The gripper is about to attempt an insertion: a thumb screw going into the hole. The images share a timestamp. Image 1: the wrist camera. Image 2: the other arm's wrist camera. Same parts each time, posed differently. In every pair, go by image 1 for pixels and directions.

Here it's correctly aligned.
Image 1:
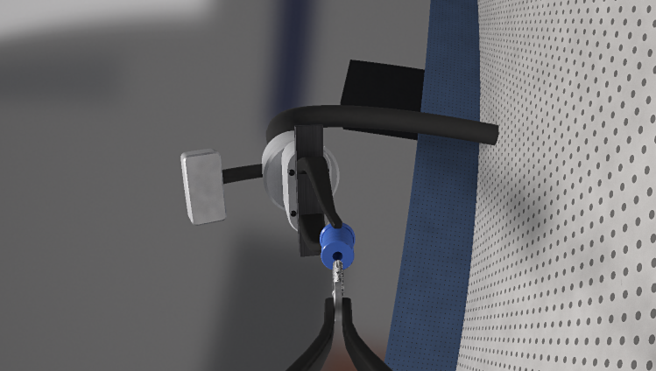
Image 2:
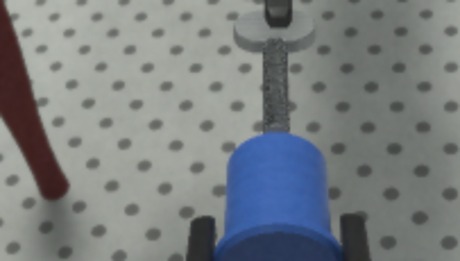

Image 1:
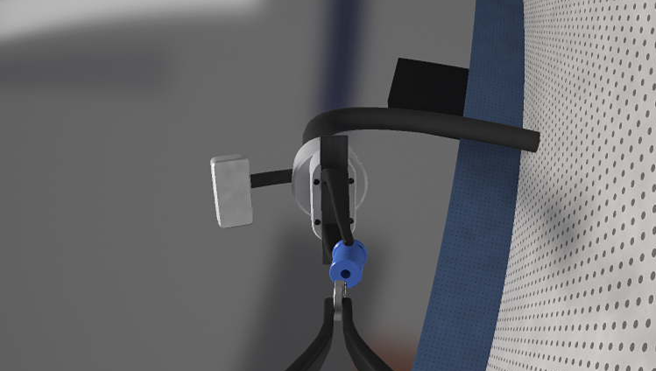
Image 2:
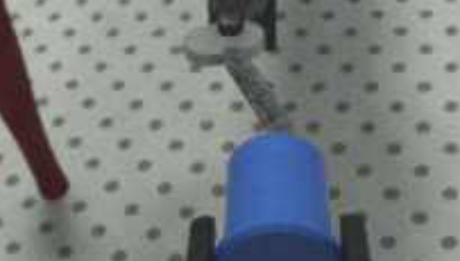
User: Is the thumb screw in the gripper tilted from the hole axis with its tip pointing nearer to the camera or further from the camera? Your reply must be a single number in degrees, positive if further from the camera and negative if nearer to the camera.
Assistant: +21

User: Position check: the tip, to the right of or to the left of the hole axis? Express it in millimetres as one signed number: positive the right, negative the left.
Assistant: -1

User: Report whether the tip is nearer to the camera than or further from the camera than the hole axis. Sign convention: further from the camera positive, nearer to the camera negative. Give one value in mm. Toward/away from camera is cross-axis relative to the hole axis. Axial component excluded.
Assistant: +1
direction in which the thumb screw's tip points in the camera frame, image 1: [0.04, 0.04, 1.00]

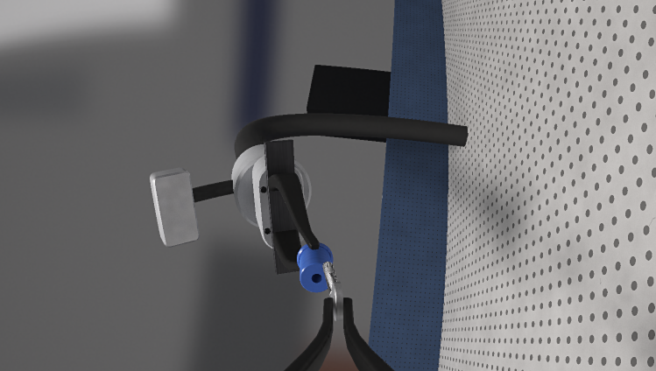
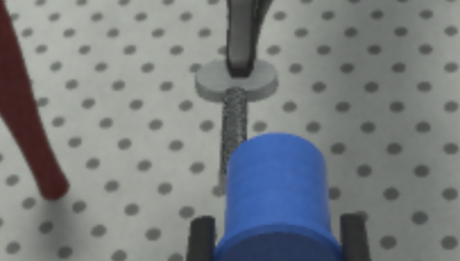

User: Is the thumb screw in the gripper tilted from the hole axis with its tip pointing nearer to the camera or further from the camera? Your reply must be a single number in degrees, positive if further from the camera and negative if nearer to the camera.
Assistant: 0

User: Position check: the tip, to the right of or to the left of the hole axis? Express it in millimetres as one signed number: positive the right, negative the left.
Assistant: +6

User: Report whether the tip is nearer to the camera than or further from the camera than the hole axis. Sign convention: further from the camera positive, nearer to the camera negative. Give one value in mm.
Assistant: -7
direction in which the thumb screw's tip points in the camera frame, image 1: [-0.16, -0.28, 0.95]
